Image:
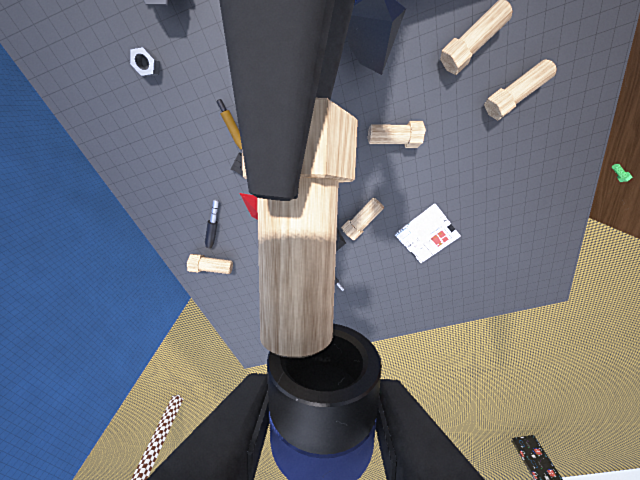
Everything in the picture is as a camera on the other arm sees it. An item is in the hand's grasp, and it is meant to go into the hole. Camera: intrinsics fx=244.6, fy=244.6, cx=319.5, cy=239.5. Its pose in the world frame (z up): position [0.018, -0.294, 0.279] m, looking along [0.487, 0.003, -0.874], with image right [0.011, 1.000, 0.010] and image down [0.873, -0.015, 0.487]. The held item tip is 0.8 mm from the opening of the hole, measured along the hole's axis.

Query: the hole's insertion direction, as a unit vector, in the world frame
[0.97, -0.03, 0.25]
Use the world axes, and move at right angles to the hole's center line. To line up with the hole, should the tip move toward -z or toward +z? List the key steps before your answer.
Move to the right ≈ 6.7 mm, along [0.04, 1.00, -0.02]
Move further from the camera ≈ -4.9 mm, along [0.25, -0.03, -0.97]
z: 6.7 × -0.02 + -4.9 × -0.97 = 4.6 mm
Final answer: +z
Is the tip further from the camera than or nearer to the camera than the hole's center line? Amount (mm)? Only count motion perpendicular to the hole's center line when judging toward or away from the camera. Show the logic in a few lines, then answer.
Tip at (296, 338), hole at (324, 354)
Gap along the axis ≈ 0.8 mm
Pushed straight in, it lands at (296, 340)
Its miss has a component of 13.7 px further from the camera
Scale that way ≈ 2.79 px/mm
Offset = 13.7 / 2.79 = 4.9 mm
Final answer: Further, 4.9 mm
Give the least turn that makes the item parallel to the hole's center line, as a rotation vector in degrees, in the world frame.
[0, 5, 0]
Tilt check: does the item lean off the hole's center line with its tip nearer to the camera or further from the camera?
Nearer
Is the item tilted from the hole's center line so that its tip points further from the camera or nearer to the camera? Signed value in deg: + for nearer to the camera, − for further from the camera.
5
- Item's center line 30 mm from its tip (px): (297, 219)
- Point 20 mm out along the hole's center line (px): (326, 275)
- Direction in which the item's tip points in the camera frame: [-0.03, 0.98, 0.18]
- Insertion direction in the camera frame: [-0.02, 0.97, 0.26]
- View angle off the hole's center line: 50°
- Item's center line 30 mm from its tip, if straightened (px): (296, 220)
